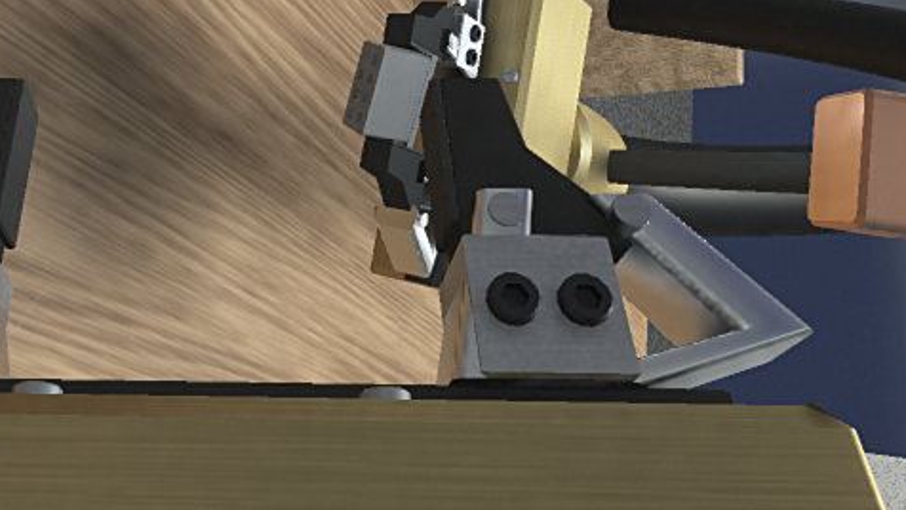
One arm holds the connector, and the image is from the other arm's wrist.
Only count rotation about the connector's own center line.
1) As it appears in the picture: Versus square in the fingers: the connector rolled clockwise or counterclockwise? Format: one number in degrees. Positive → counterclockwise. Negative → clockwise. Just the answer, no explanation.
-15.4

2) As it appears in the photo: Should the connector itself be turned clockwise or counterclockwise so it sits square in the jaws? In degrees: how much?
Counterclockwise, 15.4°
